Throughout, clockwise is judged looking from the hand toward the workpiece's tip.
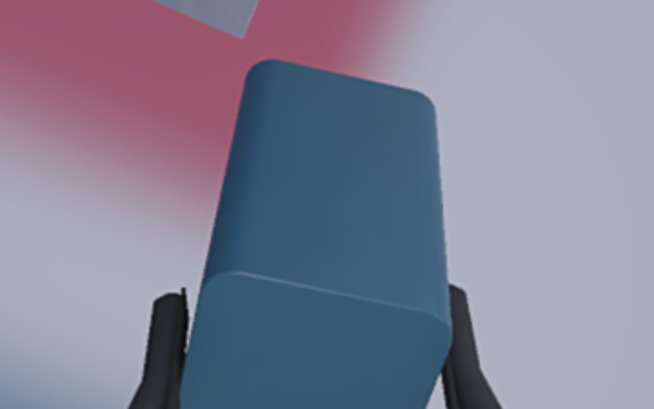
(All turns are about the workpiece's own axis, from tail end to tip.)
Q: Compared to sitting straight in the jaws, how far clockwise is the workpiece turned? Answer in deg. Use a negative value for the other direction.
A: 14

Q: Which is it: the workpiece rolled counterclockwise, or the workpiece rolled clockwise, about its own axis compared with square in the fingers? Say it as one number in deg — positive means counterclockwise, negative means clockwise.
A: -14
